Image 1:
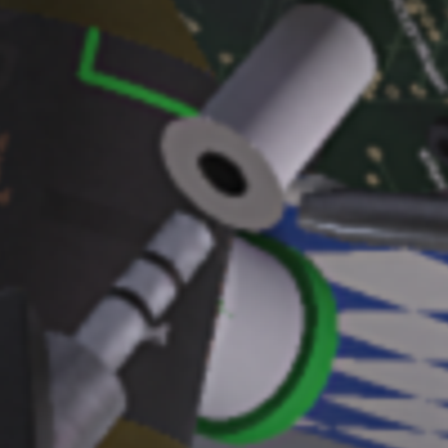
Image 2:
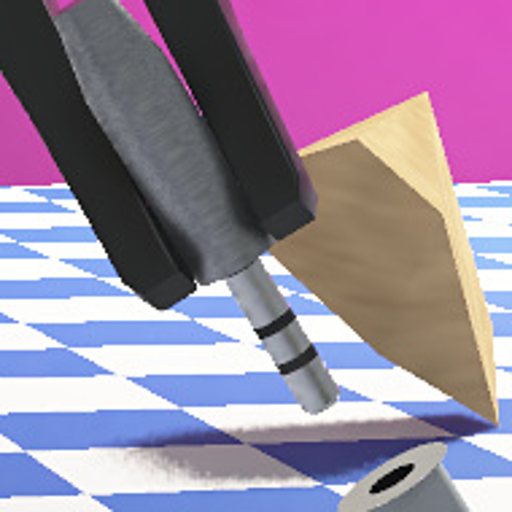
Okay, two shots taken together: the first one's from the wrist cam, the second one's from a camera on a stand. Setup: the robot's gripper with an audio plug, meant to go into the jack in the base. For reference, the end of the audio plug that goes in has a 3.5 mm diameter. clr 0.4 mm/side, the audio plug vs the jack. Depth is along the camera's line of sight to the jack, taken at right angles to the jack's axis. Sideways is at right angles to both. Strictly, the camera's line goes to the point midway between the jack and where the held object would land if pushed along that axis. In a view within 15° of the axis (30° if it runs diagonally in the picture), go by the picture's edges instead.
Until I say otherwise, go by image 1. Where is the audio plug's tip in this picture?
[194, 228]
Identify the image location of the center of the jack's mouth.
[222, 173]
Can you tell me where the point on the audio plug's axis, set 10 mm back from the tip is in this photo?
[112, 331]
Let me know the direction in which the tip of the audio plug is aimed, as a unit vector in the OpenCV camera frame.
[0.52, -0.56, 0.65]
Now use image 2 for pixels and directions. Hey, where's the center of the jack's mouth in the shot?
[392, 479]
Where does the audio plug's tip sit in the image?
[325, 406]
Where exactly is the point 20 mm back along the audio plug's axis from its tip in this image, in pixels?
[198, 198]
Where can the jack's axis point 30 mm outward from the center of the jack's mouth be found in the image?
[196, 167]
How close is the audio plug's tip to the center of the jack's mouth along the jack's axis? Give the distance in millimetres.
7 mm
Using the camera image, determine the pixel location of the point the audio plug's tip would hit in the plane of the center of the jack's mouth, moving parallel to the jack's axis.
[371, 479]
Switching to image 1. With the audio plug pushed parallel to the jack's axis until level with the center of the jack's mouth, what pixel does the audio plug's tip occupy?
[250, 160]
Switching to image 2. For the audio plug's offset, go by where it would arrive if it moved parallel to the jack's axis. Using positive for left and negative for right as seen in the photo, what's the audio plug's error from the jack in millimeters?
+1 mm
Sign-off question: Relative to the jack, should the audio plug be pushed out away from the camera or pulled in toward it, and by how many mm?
In toward the camera, 3 mm
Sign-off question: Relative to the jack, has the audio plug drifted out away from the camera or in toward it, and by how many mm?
Out away from the camera, 3 mm
